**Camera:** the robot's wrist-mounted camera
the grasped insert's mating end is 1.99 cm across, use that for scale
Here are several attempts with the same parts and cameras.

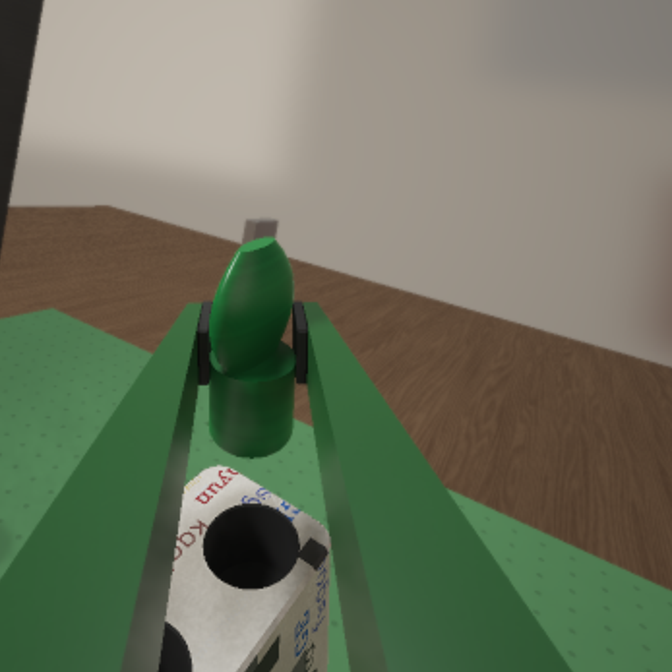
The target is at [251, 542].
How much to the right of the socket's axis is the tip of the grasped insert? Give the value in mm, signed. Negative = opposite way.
0.0
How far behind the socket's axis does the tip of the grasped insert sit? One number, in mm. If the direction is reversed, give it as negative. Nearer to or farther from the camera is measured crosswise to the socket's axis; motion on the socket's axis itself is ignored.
+13.4
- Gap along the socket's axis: 17.5 mm

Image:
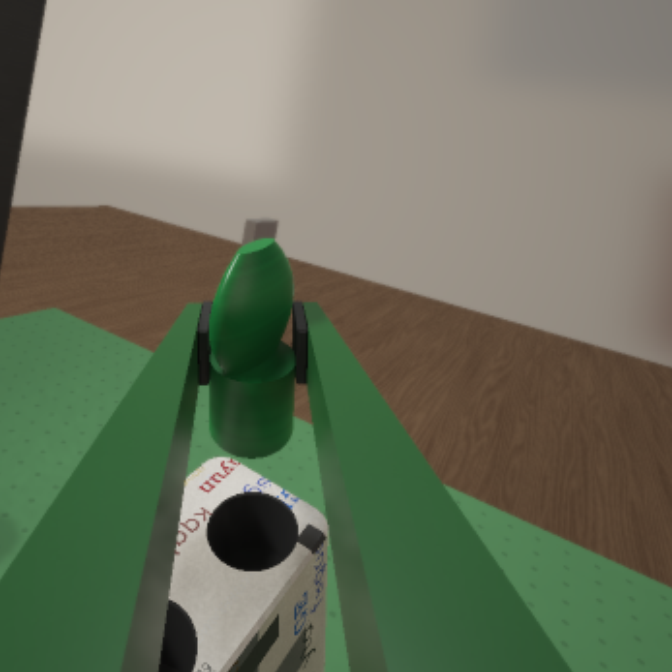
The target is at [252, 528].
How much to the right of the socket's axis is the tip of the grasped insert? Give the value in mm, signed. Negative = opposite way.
-0.3
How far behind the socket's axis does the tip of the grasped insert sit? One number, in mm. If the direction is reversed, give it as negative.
+7.8
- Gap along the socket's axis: 19.6 mm

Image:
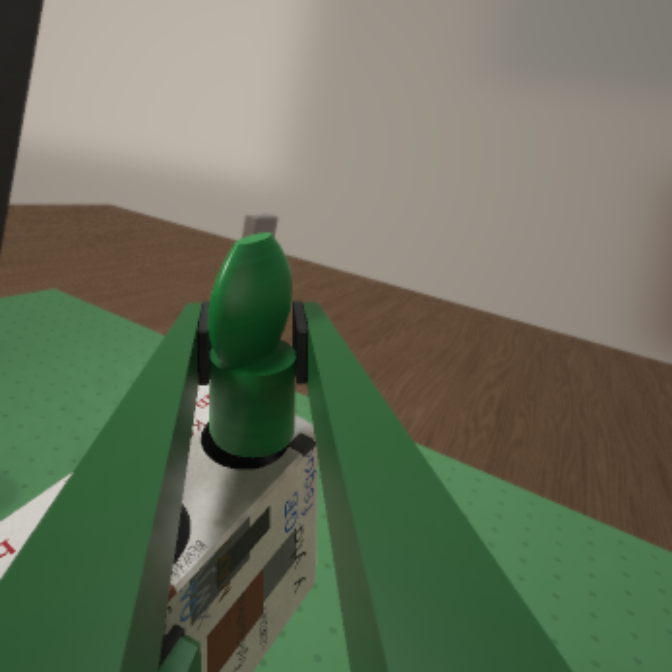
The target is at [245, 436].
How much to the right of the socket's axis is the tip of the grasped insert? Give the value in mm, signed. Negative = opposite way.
+1.6
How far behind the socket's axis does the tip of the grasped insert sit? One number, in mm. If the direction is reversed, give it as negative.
-1.4
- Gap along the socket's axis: 2.6 mm

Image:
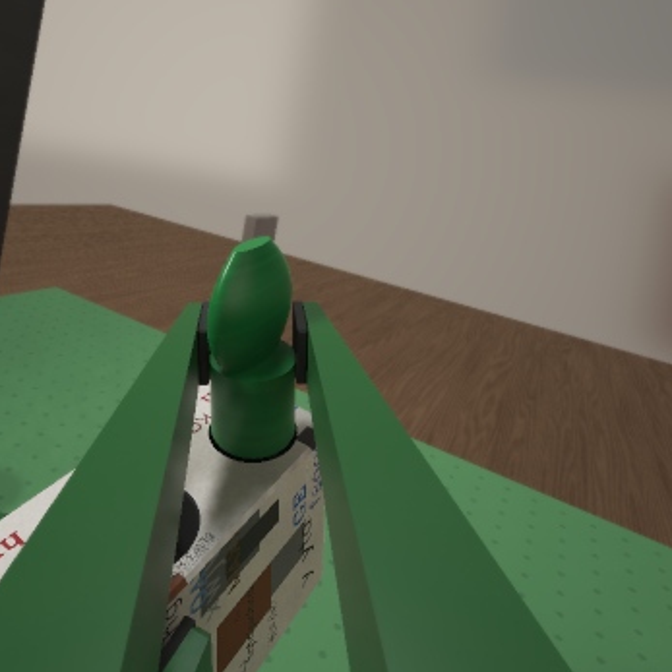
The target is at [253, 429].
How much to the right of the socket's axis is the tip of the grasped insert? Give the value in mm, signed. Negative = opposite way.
0.0
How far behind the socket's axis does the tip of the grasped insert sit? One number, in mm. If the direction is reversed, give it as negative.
0.0
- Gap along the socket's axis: 0.1 mm

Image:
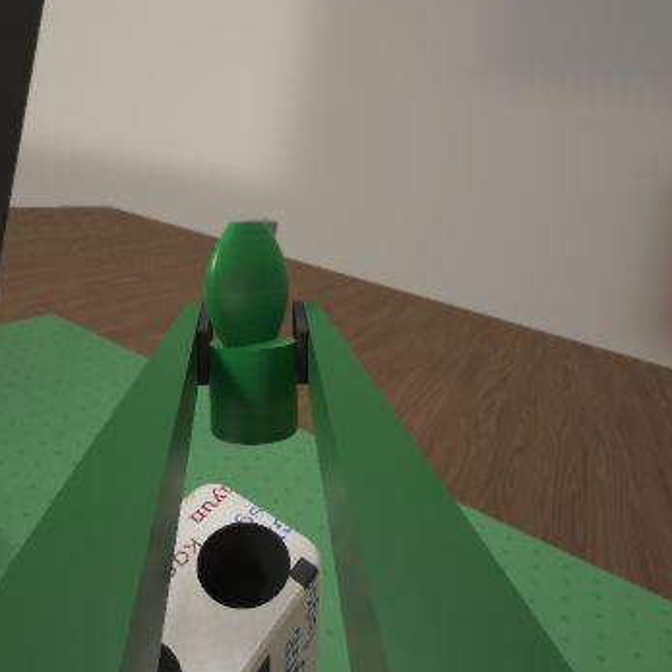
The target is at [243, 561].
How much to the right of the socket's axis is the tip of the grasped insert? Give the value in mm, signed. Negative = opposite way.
+2.7
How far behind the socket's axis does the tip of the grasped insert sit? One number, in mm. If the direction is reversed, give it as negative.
+4.6
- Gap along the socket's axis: 29.5 mm

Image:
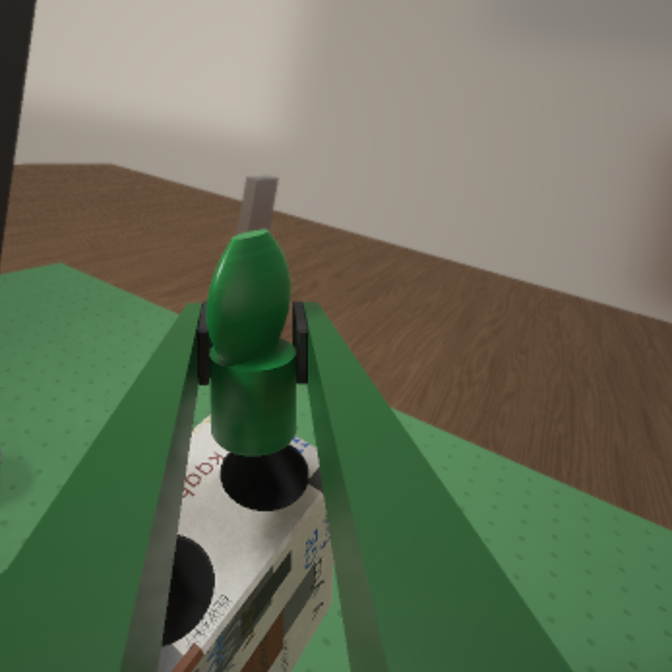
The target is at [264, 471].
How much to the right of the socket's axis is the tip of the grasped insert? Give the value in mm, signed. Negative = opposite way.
-2.5
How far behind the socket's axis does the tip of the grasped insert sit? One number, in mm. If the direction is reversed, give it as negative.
-0.1
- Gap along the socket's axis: 11.5 mm

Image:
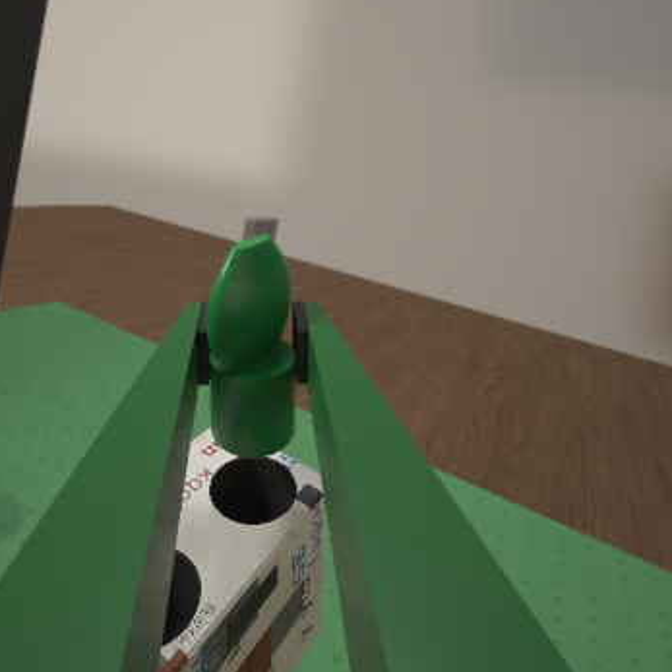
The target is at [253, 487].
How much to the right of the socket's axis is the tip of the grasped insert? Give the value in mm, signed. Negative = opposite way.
+0.1
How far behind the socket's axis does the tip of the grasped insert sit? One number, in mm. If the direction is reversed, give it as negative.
0.0
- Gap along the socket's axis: 15.5 mm
